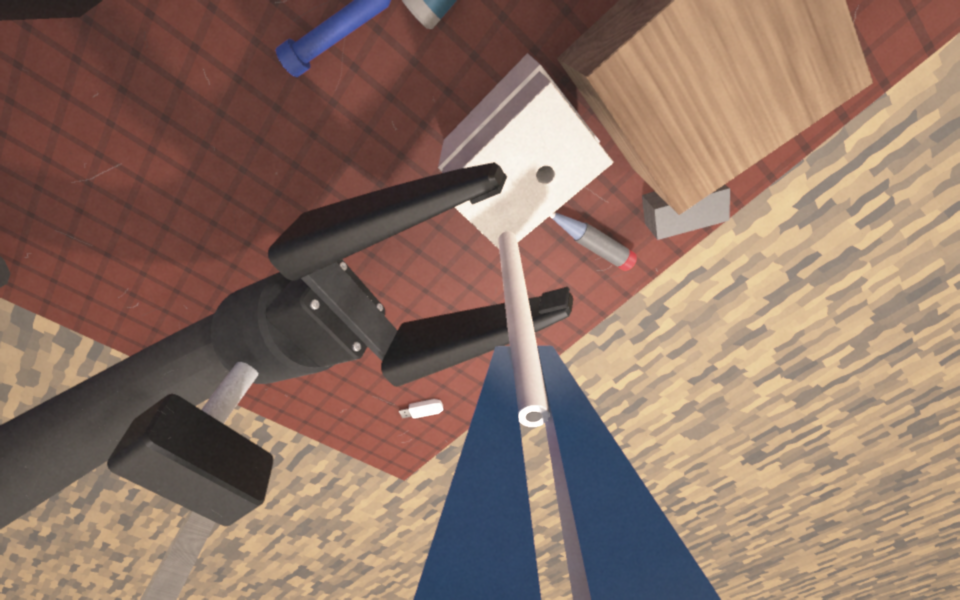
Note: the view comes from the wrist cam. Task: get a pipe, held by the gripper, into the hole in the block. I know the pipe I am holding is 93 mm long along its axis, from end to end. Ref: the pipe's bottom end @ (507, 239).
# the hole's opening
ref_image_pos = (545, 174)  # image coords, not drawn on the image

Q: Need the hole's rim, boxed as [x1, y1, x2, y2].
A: [536, 165, 554, 183]
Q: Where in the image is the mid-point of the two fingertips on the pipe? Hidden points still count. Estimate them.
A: (522, 353)
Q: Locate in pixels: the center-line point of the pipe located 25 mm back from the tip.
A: (512, 270)
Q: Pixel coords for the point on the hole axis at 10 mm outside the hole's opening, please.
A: (548, 181)
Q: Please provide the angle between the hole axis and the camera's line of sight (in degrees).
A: 20
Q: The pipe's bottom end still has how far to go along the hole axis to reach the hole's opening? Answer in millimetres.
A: 59.3 mm
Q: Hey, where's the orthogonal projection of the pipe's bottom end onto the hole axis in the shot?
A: (565, 222)
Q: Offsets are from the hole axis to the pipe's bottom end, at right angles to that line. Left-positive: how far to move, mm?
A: -24.4 mm
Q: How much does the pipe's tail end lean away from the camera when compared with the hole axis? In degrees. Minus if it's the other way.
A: 0
